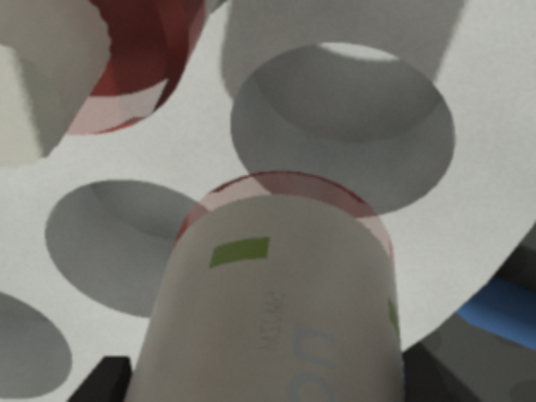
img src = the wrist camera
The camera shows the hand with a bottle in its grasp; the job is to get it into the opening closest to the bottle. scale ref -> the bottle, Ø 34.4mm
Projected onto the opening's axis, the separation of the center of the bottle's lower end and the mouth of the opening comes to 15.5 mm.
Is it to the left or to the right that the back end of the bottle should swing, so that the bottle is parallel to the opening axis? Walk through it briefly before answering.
Leading end at (285, 252)
20 mm back along its center line: (271, 373)
If it were straight, that would be at (261, 385)
The difference has a component of 8.1 px to the right
At about 7.59 px/mm, that's 8.1 / 7.59 = 1.1 mm
Its back end leans asin(1.1 / 20) = 3° that way, so its leading end points to the left
Answer: Left
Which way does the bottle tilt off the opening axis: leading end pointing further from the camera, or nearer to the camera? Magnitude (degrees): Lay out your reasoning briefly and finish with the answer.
If it were straight, the bottle would be seen about 52° from end-on
It's seen about 45° from end-on
Its back end leans 52 - 45 = 7° nearer to the camera, so its leading end points further from the camera
Answer: 7° further
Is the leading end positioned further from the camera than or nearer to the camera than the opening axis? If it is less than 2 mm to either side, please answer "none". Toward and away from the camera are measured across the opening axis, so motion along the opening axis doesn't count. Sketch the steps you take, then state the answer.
Leading end at (285, 252), opening at (341, 136)
Gap along the axis ≈ 15.5 mm
Pushed straight in, it lands at (299, 176)
Its miss has a component of 46.4 px further from the camera
Scale that way ≈ 4.28 px/mm
Offset = 46.4 / 4.28 = 10.8 mm
Answer: Further
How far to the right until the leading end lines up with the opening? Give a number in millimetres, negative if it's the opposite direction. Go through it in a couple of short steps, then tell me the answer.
Leading end at (285, 252), opening at (341, 136)
Gap along the axis ≈ 15.5 mm
Pushed straight in, it lands at (299, 176)
Its miss has a component of 36.0 px to the left
Scale that way ≈ 5.7 px/mm
Offset = 36.0 / 5.7 = 6.3 mm
Answer: 6.3
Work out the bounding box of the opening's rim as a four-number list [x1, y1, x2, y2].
[230, 43, 455, 218]
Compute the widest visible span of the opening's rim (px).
227
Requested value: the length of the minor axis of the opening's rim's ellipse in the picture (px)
172
